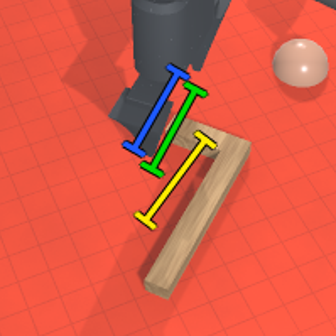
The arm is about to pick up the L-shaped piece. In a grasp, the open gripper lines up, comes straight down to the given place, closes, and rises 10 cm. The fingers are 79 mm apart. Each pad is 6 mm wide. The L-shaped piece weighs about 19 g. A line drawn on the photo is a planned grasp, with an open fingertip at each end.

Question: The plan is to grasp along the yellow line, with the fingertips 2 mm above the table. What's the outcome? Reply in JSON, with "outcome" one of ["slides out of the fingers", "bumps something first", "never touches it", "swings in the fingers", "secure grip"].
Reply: {"outcome": "bumps something first"}
